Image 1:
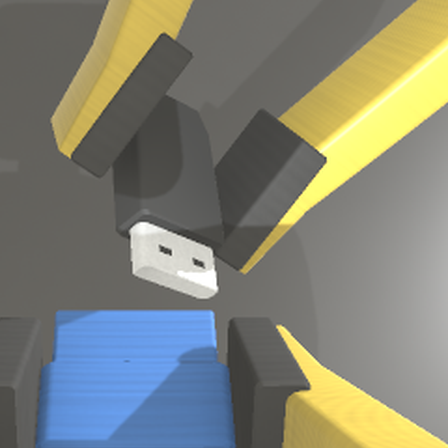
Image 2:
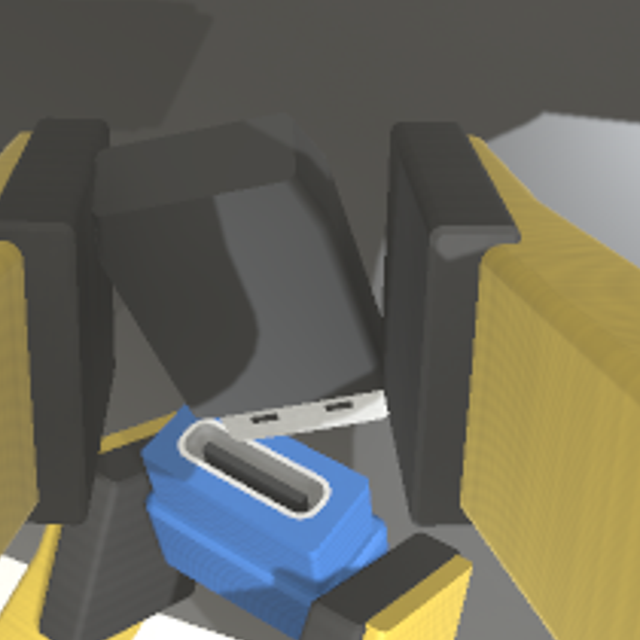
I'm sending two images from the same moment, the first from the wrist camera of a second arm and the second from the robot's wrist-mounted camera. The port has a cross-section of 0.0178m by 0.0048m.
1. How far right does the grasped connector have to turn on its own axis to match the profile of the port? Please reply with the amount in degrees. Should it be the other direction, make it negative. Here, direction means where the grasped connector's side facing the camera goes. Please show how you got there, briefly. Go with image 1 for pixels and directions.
Across its tip, its midline runs from (136, 269) to (213, 296)
Matched to the port, that would run from (126, 285) to (226, 280)
So it's rolled about 37° right
So: -37
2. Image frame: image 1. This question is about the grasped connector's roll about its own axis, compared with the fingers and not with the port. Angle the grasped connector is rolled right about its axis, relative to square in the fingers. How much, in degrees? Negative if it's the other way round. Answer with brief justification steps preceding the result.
Across its tip, its midline runs from (136, 269) to (213, 296)
Square in the fingers, that would run from (136, 269) to (214, 295)
So it's rolled about 2° right
So: 2
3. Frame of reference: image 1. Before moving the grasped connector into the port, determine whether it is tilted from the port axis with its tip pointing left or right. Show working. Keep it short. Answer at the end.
Tip at (176, 283)
30 mm back along its center line: (162, 148)
If it were straight, that would be at (169, 166)
The difference has a component of 7.2 px left
At about 5.15 px/mm, that's 7.2 / 5.15 = 1.4 mm
Its tail end leans asin(1.4 / 30) = 3° that way, so its tip points right
So: right
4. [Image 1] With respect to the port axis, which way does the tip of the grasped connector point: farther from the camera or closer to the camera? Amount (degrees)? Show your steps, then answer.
Tip at (176, 283)
30 mm back along its center line: (162, 148)
If it were straight, that would be at (169, 166)
The difference has a component of 19.9 px closer to the camera
At about 3.89 px/mm, that's 19.9 / 3.89 = 5.1 mm
Its tail end leans asin(5.1 / 30) = 10° that way, so its tip points farther from the camera
So: farther, 10°
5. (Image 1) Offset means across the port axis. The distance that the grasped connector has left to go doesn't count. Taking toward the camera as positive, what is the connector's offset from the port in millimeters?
-3.1 mm
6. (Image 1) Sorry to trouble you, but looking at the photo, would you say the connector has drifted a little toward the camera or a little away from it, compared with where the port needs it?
away
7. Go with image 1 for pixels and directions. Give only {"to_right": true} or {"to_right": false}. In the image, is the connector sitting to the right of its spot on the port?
{"to_right": true}
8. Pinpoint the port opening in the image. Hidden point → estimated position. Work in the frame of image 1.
(134, 332)
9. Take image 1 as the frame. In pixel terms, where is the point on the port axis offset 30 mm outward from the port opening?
(133, 200)
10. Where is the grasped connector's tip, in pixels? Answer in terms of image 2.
(310, 414)
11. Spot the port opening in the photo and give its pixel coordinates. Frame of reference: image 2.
(252, 467)
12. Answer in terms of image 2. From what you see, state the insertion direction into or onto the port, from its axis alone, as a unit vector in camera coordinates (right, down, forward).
[0.11, 0.80, 0.59]
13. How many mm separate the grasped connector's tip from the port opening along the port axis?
12.5 mm
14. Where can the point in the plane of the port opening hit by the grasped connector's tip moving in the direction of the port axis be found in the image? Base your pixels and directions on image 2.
(320, 479)
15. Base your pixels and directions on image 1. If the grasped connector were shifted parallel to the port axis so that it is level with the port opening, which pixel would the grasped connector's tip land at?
(179, 342)
